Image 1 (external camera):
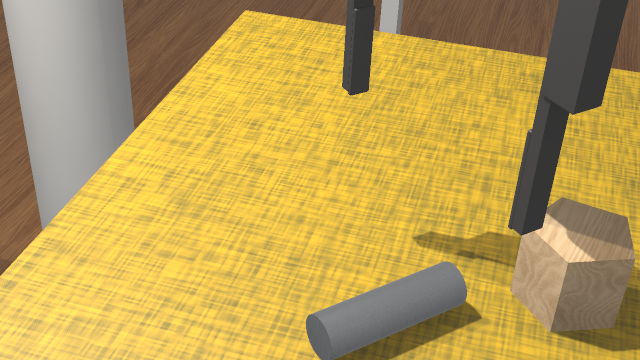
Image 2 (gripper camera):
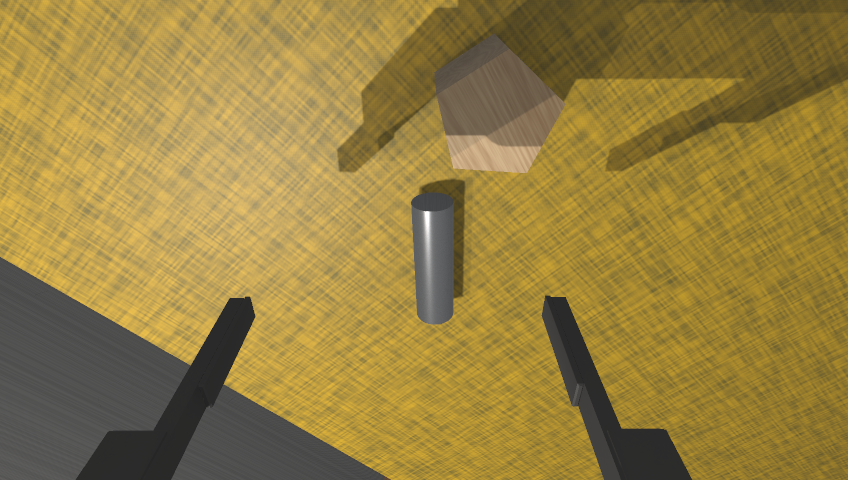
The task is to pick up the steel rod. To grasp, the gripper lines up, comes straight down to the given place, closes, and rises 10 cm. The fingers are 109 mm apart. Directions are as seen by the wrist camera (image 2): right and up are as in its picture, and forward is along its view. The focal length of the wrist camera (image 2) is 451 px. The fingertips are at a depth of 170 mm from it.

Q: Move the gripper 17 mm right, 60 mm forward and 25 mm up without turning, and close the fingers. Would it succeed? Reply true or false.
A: true

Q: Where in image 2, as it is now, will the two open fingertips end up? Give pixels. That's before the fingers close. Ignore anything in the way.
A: (330, 240) and (544, 239)
